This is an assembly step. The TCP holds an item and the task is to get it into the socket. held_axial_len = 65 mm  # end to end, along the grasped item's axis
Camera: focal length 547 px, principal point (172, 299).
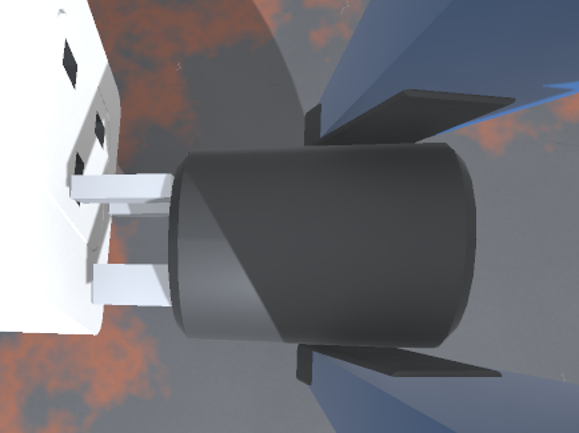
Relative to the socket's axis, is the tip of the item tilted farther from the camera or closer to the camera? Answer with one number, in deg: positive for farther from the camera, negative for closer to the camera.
4

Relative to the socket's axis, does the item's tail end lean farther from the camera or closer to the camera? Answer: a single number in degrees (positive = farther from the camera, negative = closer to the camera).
-4

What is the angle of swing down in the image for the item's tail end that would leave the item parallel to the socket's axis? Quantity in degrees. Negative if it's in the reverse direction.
1

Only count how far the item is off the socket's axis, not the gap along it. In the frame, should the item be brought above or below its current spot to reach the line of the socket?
Above

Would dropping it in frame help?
No

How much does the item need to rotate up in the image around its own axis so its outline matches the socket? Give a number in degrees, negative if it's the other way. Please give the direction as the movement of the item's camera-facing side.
16

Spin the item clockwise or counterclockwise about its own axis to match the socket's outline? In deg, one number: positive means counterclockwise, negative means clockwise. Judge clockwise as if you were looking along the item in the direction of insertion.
-16

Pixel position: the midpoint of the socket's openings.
(82, 143)

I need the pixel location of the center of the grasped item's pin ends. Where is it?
(94, 246)

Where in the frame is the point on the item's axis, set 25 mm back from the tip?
(218, 247)

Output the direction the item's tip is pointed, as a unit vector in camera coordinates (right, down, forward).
[-0.98, -0.02, 0.19]

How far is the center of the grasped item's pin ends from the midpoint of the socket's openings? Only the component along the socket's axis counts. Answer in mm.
2 mm

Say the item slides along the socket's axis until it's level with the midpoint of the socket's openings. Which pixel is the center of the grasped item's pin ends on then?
(83, 246)

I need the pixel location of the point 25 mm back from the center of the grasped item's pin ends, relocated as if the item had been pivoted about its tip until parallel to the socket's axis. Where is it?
(219, 248)
